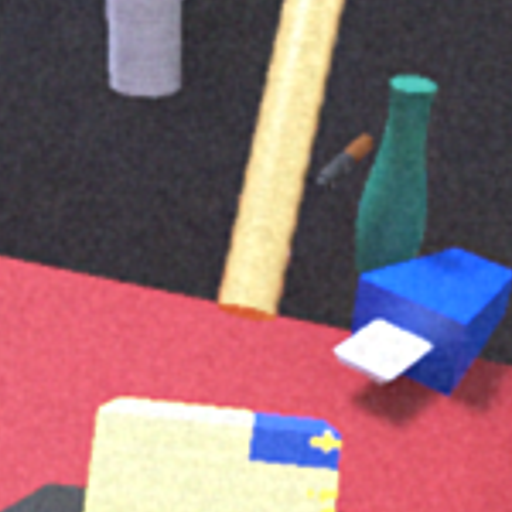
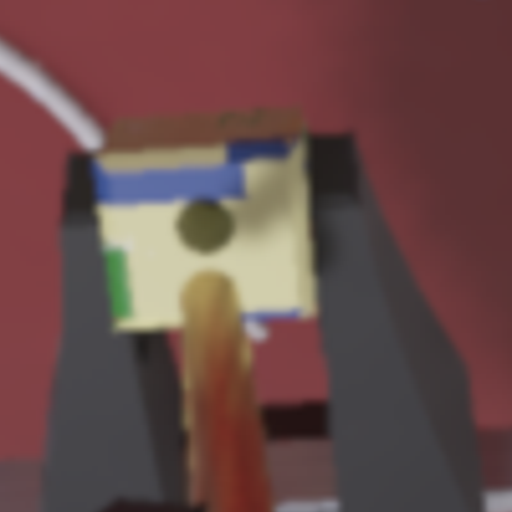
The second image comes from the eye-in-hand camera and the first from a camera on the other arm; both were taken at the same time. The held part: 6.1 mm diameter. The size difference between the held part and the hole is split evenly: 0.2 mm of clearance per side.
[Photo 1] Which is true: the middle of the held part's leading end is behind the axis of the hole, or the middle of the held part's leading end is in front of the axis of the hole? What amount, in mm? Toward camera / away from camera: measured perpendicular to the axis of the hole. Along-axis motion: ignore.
4.3 mm in front
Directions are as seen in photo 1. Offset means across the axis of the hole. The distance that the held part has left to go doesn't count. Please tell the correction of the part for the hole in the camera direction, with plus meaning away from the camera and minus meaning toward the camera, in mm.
+4.3 mm
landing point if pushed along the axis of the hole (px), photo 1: (233, 421)
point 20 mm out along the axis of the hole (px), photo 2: (190, 284)
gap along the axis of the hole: 11.1 mm
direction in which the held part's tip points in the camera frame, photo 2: [-0.11, -0.42, 0.90]
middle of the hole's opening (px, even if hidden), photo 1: (226, 428)
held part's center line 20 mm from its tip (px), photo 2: (219, 383)
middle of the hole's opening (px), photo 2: (205, 226)
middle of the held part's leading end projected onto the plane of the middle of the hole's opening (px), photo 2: (216, 264)
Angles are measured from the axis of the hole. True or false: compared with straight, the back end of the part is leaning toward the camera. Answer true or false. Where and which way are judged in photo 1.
true
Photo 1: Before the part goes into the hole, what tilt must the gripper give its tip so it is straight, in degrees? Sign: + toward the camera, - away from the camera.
+5°
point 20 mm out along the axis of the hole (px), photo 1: (247, 243)
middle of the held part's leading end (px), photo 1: (246, 312)
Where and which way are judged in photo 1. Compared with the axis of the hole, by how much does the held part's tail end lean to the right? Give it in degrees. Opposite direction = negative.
6
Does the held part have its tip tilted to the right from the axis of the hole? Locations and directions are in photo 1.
no
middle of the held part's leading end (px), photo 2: (209, 297)
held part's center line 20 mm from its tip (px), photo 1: (287, 125)
